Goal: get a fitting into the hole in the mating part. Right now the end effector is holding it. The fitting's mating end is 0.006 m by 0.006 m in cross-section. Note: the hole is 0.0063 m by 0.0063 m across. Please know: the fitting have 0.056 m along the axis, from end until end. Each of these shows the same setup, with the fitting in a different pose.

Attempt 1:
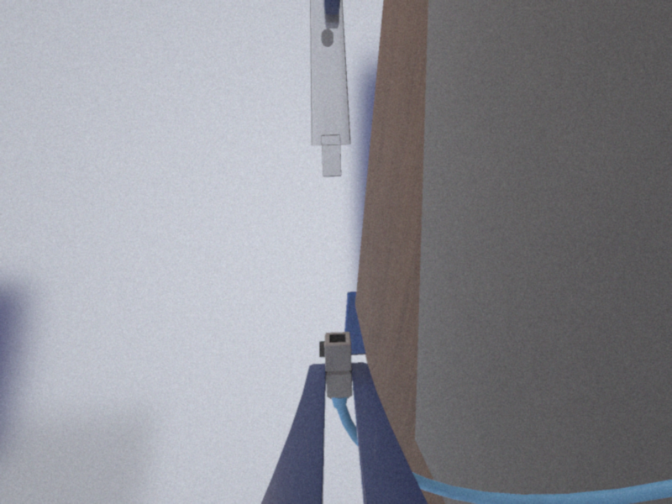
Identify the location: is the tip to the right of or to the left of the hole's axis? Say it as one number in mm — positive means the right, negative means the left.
0.0

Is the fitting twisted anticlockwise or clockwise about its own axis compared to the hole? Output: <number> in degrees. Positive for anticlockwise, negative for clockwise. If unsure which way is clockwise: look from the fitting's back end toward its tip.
0

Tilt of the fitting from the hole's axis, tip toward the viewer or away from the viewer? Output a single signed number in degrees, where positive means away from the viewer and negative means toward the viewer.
0

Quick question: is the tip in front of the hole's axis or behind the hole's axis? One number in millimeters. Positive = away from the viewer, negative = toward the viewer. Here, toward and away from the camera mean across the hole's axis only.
0.0

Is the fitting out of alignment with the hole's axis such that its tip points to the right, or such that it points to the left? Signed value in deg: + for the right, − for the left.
0
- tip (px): [332, 176]
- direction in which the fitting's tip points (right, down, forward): [0.03, 0.96, 0.27]

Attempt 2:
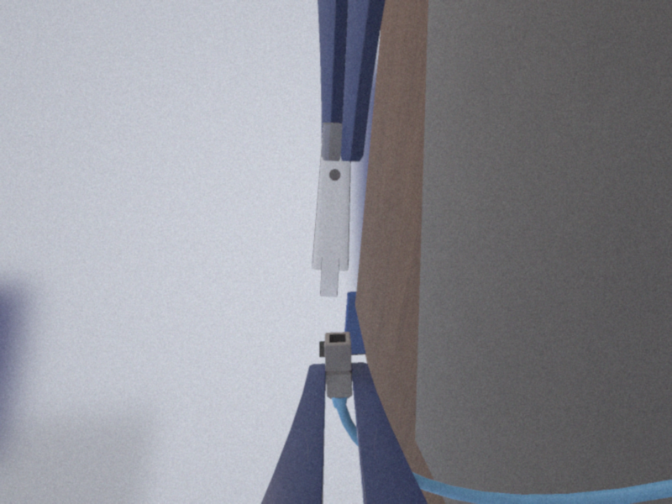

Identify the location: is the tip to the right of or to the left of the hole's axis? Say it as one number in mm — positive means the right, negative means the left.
-2.6

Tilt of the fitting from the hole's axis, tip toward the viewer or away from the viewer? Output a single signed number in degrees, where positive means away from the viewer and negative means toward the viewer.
-2

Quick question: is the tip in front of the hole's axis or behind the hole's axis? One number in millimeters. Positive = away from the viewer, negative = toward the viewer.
-3.6

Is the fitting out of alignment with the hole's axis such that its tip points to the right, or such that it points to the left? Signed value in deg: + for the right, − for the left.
-5
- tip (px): [328, 293]
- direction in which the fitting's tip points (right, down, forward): [-0.05, 0.97, 0.24]

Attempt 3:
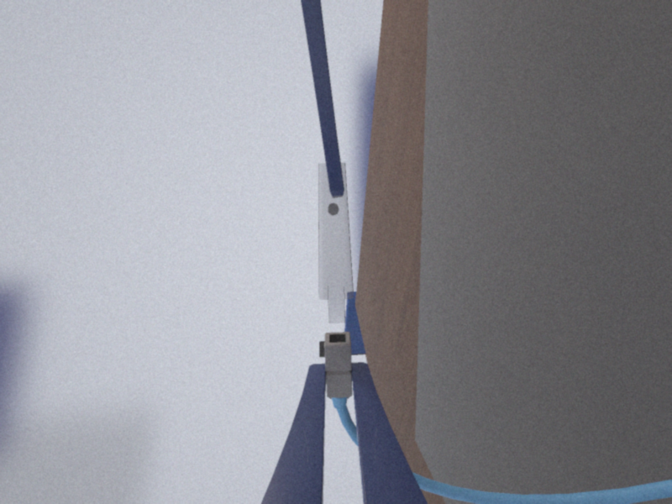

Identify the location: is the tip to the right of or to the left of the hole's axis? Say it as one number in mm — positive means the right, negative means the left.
0.0

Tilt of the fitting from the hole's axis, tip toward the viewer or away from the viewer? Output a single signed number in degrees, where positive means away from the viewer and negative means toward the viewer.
0

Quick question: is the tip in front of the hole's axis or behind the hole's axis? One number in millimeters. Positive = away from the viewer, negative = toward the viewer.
0.0

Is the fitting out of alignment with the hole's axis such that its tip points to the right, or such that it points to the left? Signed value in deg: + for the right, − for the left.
0
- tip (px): [337, 319]
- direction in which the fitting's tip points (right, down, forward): [0.03, 0.96, 0.27]

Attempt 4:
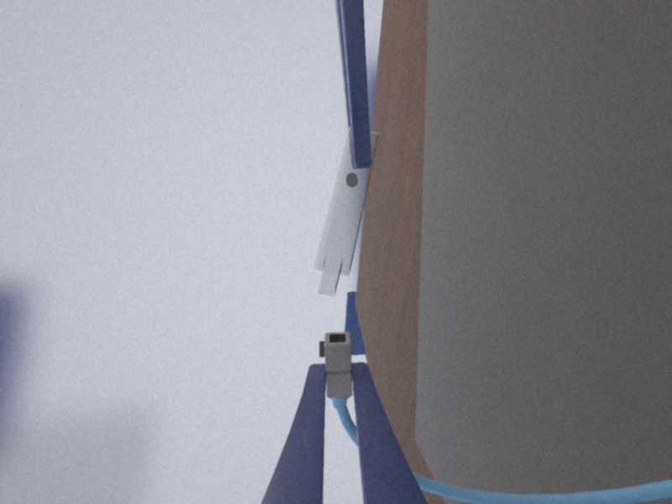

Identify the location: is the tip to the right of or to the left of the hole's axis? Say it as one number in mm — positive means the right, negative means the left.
-3.3

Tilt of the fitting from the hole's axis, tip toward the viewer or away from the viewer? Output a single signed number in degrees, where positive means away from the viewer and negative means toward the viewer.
+11

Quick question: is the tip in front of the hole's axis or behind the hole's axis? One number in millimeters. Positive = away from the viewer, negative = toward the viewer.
+0.2

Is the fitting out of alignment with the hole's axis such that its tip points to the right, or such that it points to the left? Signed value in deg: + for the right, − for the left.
-13
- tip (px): [326, 290]
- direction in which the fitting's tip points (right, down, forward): [-0.21, 0.88, 0.43]

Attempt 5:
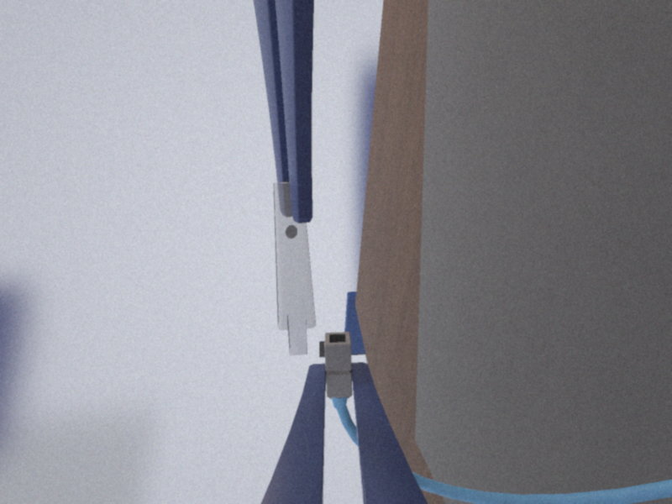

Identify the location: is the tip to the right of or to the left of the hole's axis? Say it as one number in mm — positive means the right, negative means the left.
-14.1

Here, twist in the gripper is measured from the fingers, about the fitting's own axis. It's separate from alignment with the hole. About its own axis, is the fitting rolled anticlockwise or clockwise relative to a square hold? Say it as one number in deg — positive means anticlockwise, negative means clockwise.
-19

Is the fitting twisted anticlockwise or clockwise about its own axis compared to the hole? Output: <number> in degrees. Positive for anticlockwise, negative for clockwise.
+5

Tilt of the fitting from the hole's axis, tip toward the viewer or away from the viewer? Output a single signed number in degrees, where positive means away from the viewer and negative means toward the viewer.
-2

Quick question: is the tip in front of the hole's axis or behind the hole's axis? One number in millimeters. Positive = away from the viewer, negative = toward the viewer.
-11.1

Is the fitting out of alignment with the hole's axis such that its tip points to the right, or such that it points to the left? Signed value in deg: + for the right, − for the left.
0
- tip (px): [298, 350]
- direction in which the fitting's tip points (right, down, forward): [0.03, 0.97, 0.24]

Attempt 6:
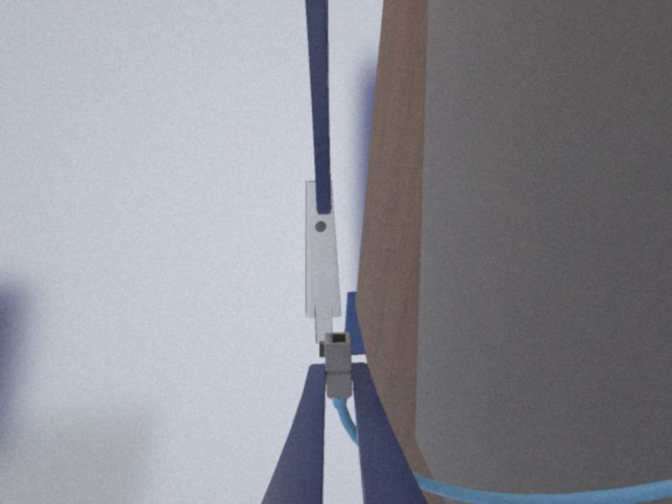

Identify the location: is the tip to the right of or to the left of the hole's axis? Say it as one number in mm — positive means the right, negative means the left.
-4.8

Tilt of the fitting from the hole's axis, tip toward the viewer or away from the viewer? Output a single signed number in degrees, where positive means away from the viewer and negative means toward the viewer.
-8

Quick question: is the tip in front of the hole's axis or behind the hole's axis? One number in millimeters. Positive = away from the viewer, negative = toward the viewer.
-5.5

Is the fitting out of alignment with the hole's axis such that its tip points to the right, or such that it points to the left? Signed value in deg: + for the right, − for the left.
0
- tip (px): [324, 340]
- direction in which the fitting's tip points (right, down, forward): [0.03, 0.99, 0.13]

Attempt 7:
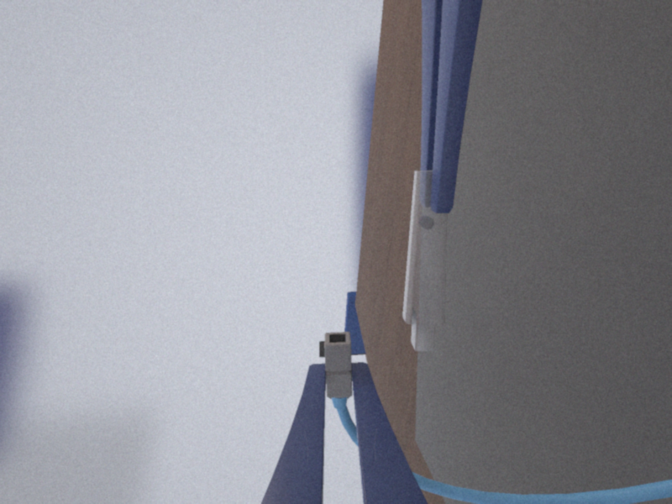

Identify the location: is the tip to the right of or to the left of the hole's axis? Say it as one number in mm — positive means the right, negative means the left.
+29.5

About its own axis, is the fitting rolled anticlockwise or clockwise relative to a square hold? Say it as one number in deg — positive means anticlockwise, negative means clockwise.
0

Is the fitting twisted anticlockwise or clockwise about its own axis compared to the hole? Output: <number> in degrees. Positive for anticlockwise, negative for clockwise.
0

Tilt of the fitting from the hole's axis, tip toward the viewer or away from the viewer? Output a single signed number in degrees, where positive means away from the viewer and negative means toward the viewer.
-2

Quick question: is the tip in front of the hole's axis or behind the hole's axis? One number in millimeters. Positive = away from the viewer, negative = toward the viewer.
-12.2

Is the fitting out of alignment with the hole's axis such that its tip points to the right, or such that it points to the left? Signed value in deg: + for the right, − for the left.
-1
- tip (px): [422, 346]
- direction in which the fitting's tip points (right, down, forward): [0.01, 0.97, 0.24]
